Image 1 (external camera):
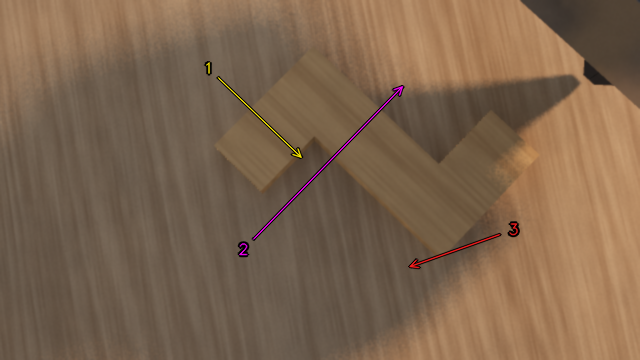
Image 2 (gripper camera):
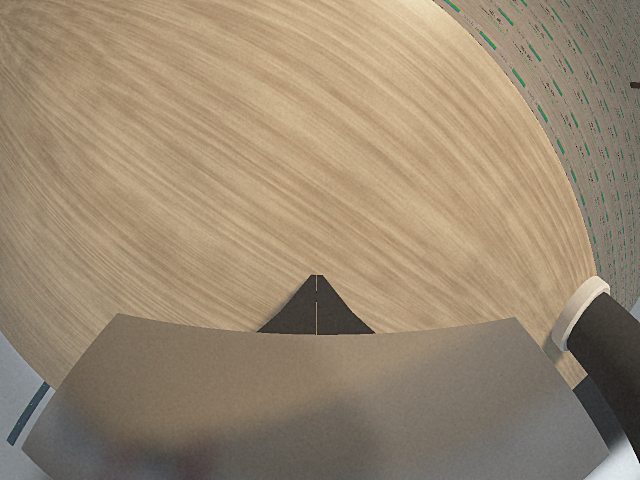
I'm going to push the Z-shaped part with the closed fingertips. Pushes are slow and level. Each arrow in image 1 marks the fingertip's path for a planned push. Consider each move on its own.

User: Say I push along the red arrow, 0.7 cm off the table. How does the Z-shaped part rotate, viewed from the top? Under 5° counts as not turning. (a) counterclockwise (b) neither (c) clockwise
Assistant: c

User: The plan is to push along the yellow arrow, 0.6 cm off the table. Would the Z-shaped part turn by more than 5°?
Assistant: Yes.
